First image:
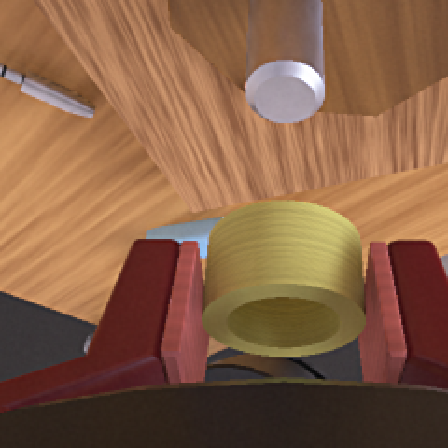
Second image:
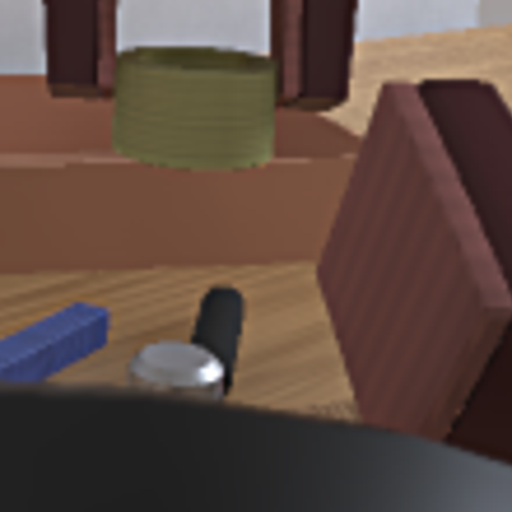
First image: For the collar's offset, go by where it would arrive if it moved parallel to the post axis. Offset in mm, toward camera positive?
0.8 mm
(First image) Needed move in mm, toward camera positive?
-0.8 mm
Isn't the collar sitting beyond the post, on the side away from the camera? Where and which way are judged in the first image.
No
